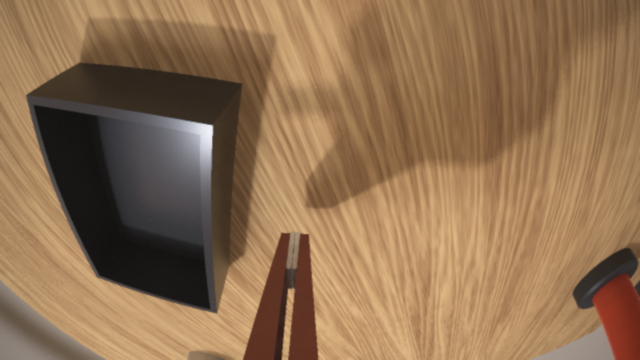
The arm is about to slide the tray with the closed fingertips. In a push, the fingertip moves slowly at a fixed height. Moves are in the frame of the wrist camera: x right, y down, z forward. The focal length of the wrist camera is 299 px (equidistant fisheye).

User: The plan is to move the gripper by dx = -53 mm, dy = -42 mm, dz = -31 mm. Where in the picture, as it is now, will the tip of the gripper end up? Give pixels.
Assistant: (161, 150)

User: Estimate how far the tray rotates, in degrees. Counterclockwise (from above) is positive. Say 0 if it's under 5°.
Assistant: 27

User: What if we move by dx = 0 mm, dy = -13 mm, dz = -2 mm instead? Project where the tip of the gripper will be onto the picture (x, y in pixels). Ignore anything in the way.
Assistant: (295, 217)

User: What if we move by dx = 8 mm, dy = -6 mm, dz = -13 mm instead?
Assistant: (310, 236)

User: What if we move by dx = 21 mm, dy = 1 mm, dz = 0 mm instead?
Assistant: (339, 244)

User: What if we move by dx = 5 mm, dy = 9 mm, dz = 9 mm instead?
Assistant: (308, 256)

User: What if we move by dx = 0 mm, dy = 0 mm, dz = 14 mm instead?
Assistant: (297, 237)

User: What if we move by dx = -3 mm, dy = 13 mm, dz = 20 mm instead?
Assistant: (294, 258)

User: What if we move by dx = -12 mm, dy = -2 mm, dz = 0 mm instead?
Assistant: (270, 238)

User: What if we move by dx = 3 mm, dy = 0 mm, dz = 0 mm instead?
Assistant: (303, 243)
